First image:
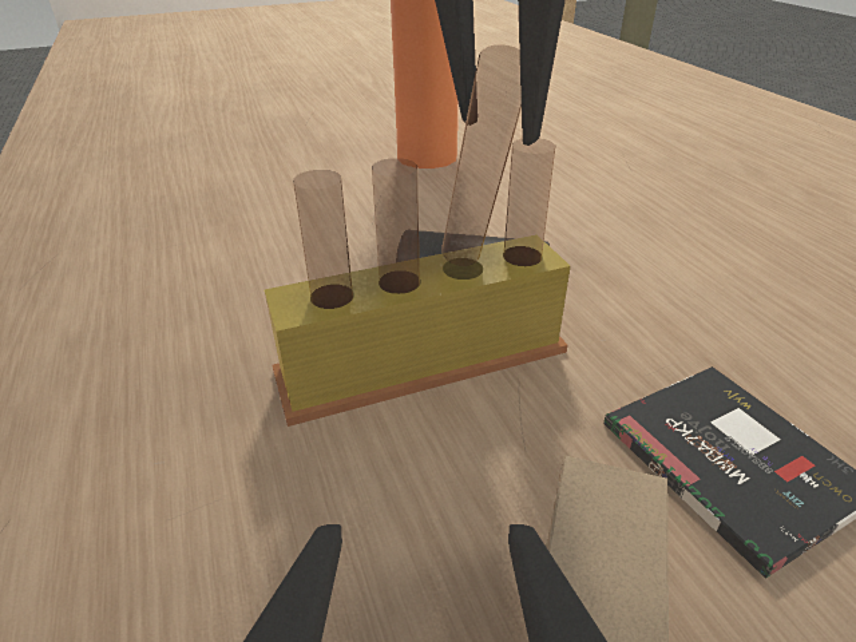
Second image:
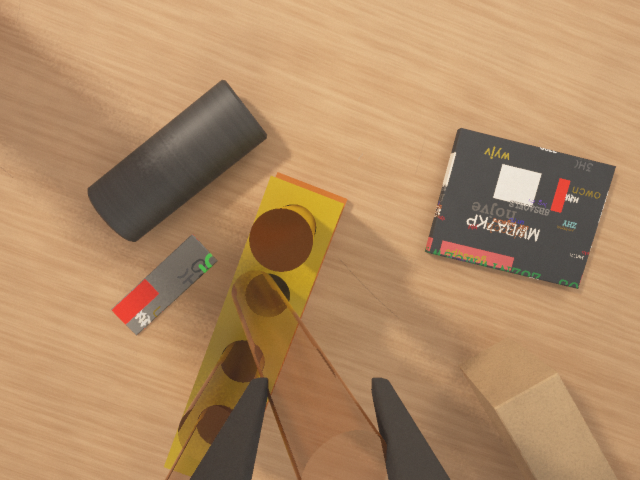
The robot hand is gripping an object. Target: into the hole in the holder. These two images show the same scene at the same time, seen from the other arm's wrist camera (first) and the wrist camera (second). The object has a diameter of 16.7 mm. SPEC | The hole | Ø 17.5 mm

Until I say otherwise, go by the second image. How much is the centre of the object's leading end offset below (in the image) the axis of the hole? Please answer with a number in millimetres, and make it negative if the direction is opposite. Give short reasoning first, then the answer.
Tip at (253, 290), hole at (267, 295)
Gap along the axis ≈ 4.9 mm
Pushed straight in, it lands at (255, 287)
Its miss has a component of 7.6 px up in the image
Scale that way ≈ 2.53 px/mm
Offset = 7.6 / 2.53 = 3.0 mm
=> -3.0
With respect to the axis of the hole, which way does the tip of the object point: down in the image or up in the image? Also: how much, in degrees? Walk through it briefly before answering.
Tip at (253, 290)
50 mm back along its center line: (287, 356)
If it were straight, that would be at (222, 334)
The difference has a component of 26.7 px down in the image
At about 3.75 px/mm, that's 26.7 / 3.75 = 7.1 mm
Its tail end leans asin(7.1 / 50) = 8° that way, so its tip points up in the image
=> 8° up
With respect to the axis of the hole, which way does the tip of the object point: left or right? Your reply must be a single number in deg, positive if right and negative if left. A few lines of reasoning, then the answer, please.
Tip at (253, 290)
50 mm back along its center line: (287, 356)
If it were straight, that would be at (222, 334)
The difference has a component of 63.3 px right
At about 3.87 px/mm, that's 63.3 / 3.87 = 16.4 mm
Its tail end leans asin(16.4 / 50) = 19° that way, so its tip points left
=> -19
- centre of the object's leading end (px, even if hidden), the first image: (460, 252)
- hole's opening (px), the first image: (462, 268)
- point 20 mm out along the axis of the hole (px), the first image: (464, 226)
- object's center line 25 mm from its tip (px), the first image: (470, 211)
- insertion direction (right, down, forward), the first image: [0.01, 0.80, 0.60]
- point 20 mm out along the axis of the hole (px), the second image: (260, 309)
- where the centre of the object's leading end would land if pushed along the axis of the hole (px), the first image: (460, 261)
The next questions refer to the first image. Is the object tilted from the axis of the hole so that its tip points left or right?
left
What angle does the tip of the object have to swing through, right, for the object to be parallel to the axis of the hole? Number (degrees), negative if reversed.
8
